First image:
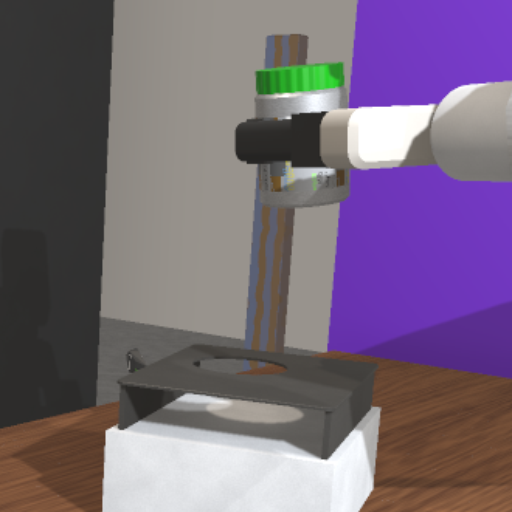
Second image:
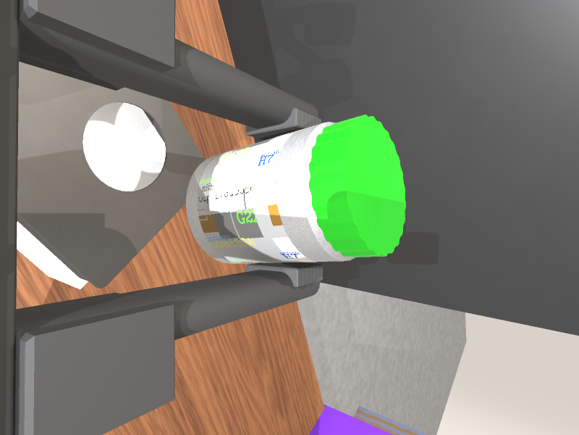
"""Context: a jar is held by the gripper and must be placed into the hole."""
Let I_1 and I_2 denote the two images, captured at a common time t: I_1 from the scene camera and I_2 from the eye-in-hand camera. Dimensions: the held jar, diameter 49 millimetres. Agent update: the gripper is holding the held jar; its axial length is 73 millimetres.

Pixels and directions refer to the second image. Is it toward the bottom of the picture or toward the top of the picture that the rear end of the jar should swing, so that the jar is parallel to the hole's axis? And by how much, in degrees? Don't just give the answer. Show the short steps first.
Leading end at [228, 209]
50 mm back along its center line: [320, 194]
If it were straight, that would be at [322, 216]
The difference has a component of 21.8 px toward the top of the picture
At about 2.7 px/mm, that's 21.8 / 2.7 = 8.1 mm
Its rear end leans asin(8.1 / 50) = 9° that way, so its leading end points toward the bottom of the picture
So: down, 9°
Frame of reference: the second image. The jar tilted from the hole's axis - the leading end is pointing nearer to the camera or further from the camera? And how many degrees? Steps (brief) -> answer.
Leading end at [228, 209]
50 mm back along its center line: [320, 194]
If it were straight, that would be at [322, 216]
The difference has a component of 0.5 px nearer to the camera
At about 1.45 px/mm, that's 0.5 / 1.45 = 0.3 mm
Its rear end leans asin(0.3 / 50) = 0° that way
So: 0°
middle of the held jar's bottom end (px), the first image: [304, 201]
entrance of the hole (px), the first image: [239, 365]
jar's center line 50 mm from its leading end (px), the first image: [300, 110]
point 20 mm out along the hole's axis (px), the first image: [242, 330]
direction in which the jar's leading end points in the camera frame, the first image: [0.10, 0.96, 0.28]
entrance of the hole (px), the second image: [128, 147]
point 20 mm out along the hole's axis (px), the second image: [147, 145]
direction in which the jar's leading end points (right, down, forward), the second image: [-0.78, 0.10, 0.62]
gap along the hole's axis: 92.7 mm
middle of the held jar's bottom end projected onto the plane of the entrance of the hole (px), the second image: [121, 200]
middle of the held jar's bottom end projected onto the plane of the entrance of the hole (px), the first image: [291, 363]
